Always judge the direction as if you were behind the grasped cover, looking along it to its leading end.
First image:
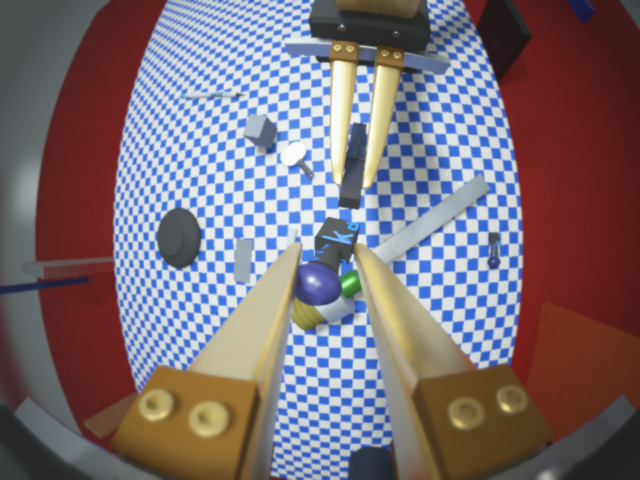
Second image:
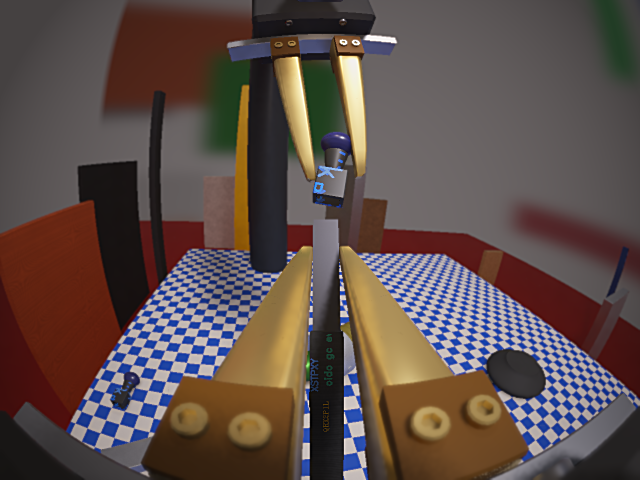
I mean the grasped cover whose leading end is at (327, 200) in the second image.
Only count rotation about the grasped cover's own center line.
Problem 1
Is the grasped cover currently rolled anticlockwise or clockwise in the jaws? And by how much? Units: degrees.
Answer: clockwise, 2.4°
